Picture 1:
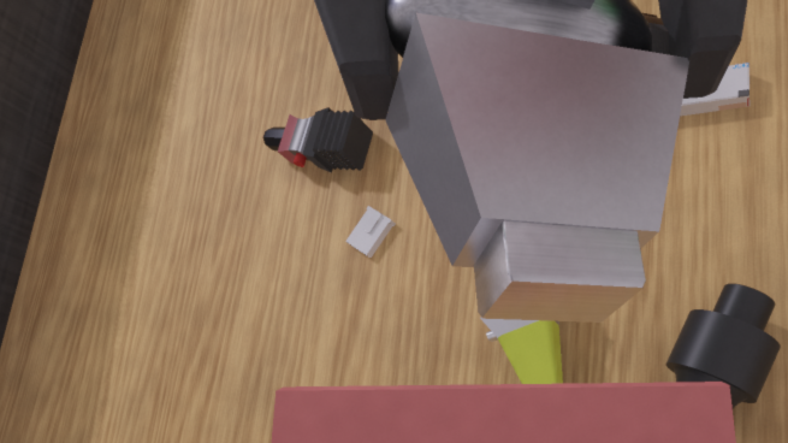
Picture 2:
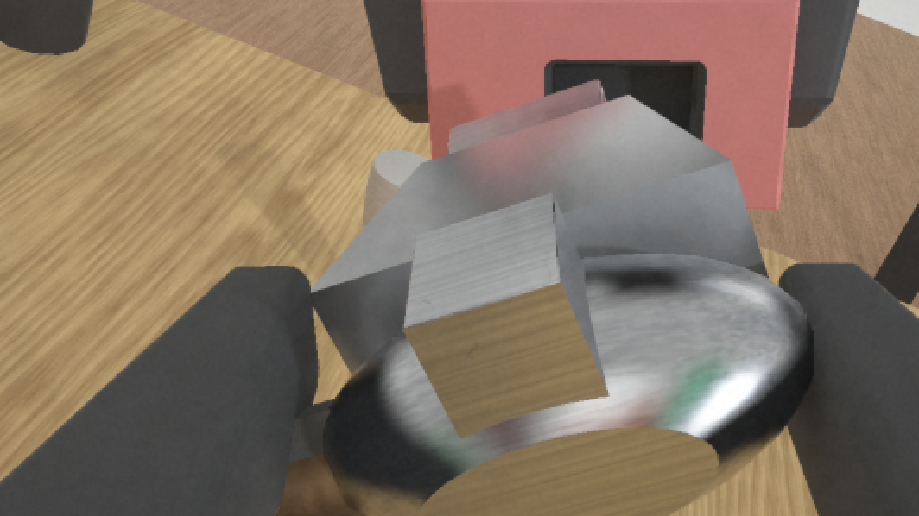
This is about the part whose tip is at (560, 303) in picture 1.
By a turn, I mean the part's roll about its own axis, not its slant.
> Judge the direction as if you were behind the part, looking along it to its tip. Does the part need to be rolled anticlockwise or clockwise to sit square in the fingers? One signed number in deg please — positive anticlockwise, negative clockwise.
-19
